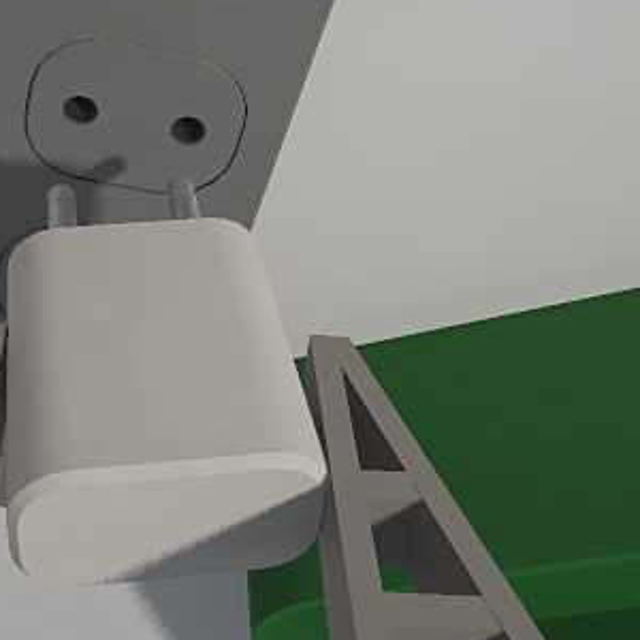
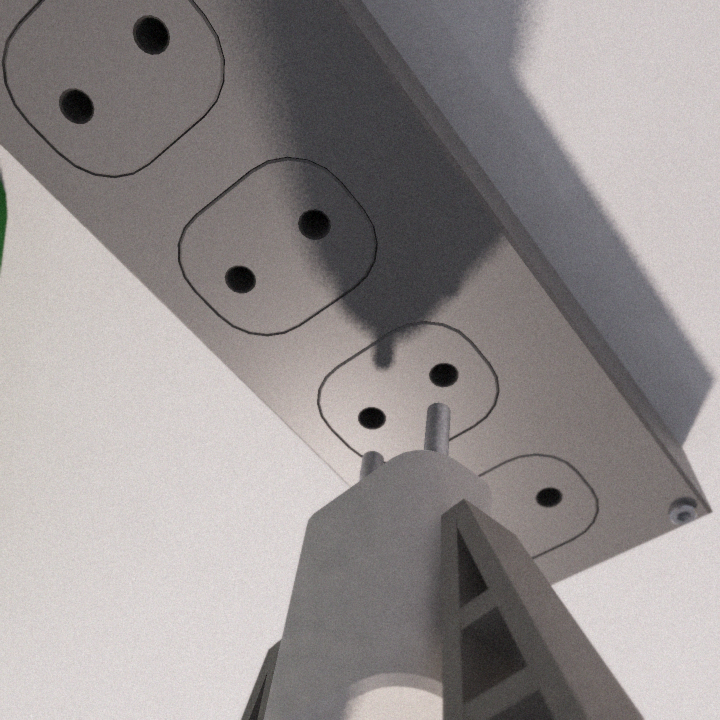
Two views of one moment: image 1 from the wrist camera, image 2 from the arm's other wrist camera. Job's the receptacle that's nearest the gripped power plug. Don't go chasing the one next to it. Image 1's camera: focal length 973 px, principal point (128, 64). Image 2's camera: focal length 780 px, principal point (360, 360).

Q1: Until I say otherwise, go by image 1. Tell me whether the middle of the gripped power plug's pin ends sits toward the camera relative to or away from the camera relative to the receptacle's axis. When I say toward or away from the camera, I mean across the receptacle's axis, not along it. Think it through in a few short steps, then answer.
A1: Image 1: tip at (120, 189), receptacle at (134, 120)
Image 2: tip at (405, 433), receptacle at (407, 397)
Let g be the gap along the axis, d the offset away from image 1's camera, and s the offset to the right in image 1
s ≈ -1.5 mm
In image 1 it looks 11.1 mm out along the axis: 0.59 g + 0.81 d + 0.01 s = 11.1
In image 2 it looks 7.1 mm out along the axis: 0.58 g - 0.59 d + 0.57 s = 7.1
Solving: g = 15.9 mm, d = 2.1 mm
So: away
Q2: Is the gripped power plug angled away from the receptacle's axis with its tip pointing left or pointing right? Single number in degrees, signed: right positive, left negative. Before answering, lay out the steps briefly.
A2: Tip at (120, 189)
50 mm back along its center line: (161, 458)
If it were straight, that would be at (97, 466)
The difference has a component of 63.2 px right
At about 8.58 px/mm, that's 63.2 / 8.58 = 7.4 mm
Its tail end leans asin(7.4 / 50) = 9° that way, so its tip points left
So: -9
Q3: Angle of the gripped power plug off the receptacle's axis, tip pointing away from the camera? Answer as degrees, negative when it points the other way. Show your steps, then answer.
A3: If it were straight, the gripped power plug would be seen about 40° from end-on
It's seen about 39° from end-on
Its tail end leans 40 - 39 = 1° toward the camera, so its tip points away from the camera
So: 1
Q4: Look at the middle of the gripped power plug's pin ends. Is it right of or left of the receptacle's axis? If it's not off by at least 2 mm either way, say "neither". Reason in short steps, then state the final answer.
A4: Tip at (120, 189), receptacle at (134, 120)
Gap along the axis ≈ 15.9 mm
Pushed straight in, it lands at (125, 130)
Its miss has a component of 8.4 px left
Scale that way ≈ 5.78 px/mm
Offset = 8.4 / 5.78 = 1.5 mm
So: neither
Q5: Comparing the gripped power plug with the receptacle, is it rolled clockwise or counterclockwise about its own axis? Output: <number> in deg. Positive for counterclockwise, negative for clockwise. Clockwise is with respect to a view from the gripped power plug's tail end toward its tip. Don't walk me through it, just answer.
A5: 11
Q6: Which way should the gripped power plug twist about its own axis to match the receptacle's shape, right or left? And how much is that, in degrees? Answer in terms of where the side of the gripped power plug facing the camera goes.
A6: 11° right
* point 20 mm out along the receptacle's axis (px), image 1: (128, 196)
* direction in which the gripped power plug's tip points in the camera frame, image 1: [-0.10, -0.52, 0.85]
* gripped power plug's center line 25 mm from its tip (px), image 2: (393, 538)
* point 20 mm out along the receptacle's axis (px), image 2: (407, 457)
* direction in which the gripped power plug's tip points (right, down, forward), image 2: [0.13, -0.64, 0.76]
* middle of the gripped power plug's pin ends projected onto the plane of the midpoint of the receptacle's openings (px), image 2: (405, 387)
